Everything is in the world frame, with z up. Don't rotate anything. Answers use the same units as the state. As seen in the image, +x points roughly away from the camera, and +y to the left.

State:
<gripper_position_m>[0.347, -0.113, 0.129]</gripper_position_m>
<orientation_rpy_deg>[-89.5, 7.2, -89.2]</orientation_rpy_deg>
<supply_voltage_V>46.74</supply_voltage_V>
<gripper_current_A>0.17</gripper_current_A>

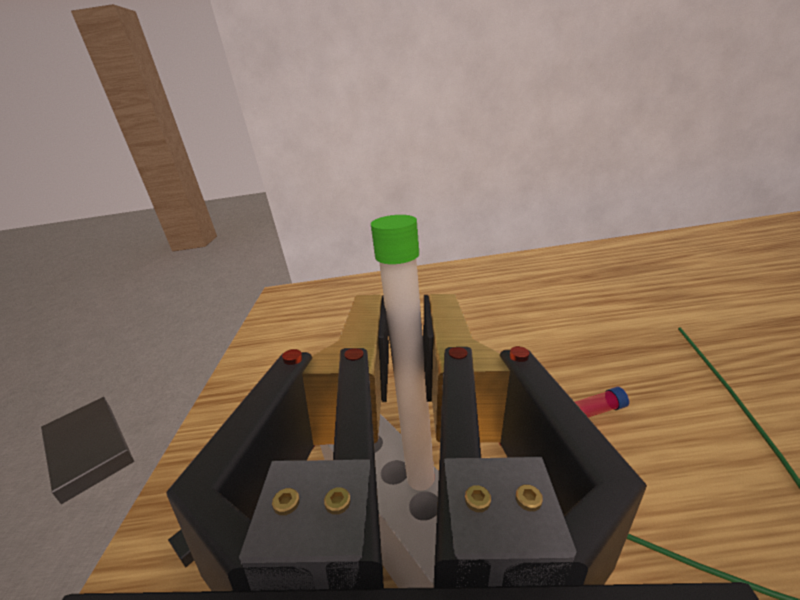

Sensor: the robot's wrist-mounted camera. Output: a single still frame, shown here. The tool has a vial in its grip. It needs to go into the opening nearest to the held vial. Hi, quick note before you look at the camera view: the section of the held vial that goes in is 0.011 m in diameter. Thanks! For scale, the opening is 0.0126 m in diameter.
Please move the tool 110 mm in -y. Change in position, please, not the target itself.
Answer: [0.000, -0.110, 0.000]
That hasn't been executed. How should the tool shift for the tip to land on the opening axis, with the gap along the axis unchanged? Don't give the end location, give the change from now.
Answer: [-0.006, 0.000, 0.000]
